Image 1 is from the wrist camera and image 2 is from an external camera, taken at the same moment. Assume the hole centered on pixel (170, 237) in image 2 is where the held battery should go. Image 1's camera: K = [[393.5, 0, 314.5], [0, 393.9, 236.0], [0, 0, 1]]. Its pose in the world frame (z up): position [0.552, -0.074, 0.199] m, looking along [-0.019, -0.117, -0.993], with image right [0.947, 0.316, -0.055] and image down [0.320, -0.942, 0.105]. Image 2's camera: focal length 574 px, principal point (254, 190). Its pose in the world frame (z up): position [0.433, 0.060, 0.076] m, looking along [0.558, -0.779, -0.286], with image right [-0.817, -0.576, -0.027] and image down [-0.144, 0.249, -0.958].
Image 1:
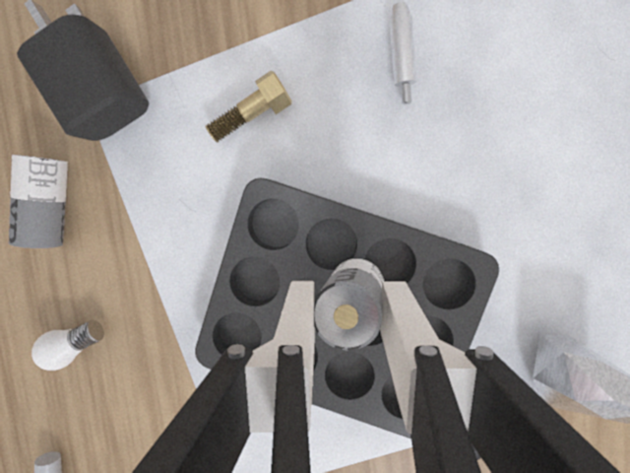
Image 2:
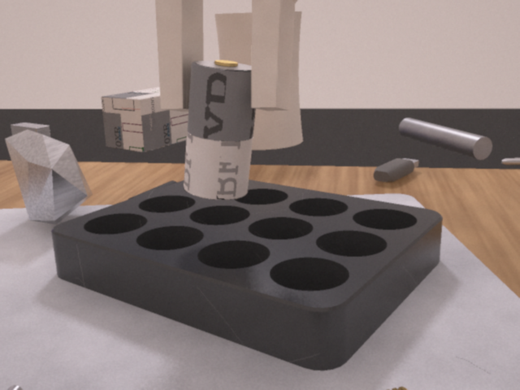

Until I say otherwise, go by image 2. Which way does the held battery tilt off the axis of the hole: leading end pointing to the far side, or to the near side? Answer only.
Far side

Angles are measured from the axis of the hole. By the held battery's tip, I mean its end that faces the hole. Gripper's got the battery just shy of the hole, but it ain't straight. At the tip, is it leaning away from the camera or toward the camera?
Away

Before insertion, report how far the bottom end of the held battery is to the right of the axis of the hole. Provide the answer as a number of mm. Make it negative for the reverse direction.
19.7

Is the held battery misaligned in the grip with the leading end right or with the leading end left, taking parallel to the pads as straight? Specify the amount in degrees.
9° left

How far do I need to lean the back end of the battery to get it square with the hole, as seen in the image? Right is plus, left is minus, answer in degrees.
-7°

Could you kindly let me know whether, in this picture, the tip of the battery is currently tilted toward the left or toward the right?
The tip is tilted toward the left.
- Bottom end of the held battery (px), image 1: (357, 285)
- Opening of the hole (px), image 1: (390, 264)
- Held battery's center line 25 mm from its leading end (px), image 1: (352, 298)
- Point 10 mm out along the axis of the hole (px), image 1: (392, 267)
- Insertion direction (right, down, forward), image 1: [0.06, -0.11, 0.99]
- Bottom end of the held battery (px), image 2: (215, 189)
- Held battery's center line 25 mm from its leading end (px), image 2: (220, 129)
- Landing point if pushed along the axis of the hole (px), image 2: (217, 234)
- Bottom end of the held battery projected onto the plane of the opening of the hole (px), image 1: (355, 276)

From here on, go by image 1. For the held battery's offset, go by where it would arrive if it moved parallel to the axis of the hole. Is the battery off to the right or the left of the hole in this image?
The left

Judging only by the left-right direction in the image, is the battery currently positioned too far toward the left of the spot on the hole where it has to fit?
Yes

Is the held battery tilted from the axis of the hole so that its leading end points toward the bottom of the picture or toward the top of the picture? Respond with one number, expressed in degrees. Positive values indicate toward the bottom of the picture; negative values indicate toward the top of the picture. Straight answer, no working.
0
